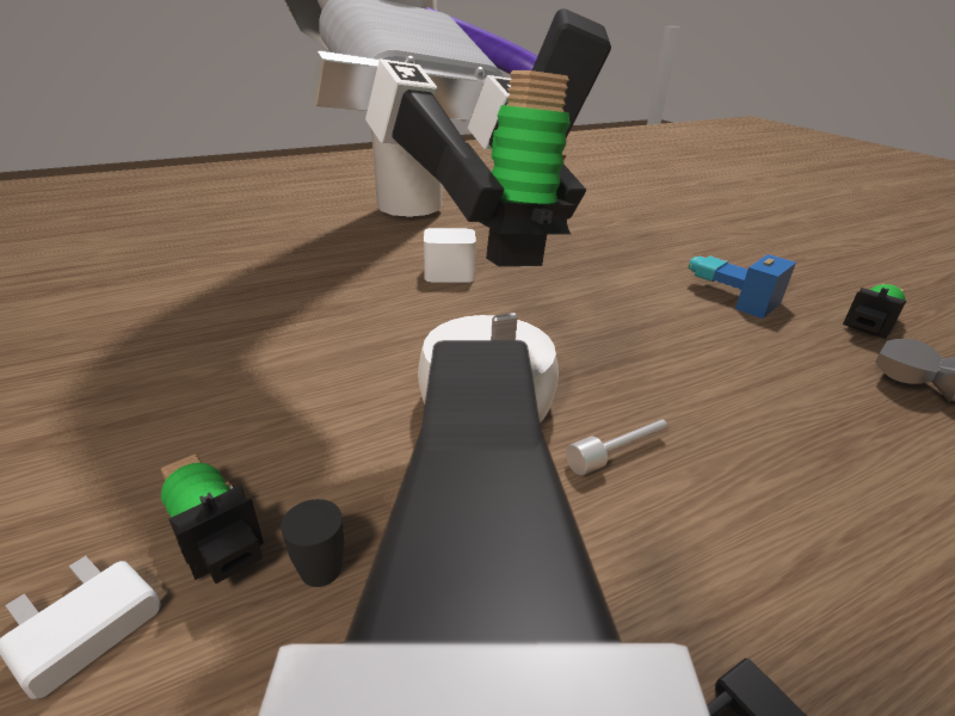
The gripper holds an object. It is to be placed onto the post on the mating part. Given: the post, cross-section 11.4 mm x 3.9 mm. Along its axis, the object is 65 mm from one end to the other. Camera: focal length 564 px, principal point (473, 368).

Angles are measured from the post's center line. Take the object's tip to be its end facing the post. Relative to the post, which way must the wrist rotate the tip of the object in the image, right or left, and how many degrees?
Right, 4 degrees
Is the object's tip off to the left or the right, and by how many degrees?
The left, 4°
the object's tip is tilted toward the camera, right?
yes
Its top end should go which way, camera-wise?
Toward the camera.
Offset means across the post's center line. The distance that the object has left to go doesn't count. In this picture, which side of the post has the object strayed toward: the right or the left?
It has strayed toward the right.
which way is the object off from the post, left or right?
right
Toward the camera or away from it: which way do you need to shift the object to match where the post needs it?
Away
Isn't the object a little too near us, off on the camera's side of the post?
Yes
